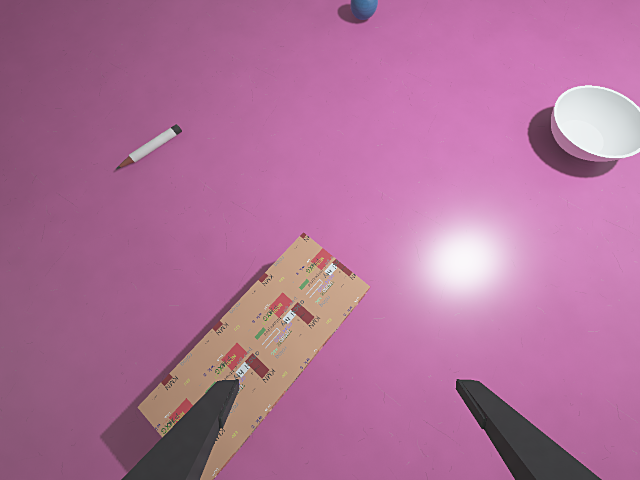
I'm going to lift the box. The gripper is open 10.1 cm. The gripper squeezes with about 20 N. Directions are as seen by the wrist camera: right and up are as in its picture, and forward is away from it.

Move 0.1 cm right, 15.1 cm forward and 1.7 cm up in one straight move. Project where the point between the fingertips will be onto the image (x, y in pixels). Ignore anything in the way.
(333, 291)

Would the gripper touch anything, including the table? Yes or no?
Yes
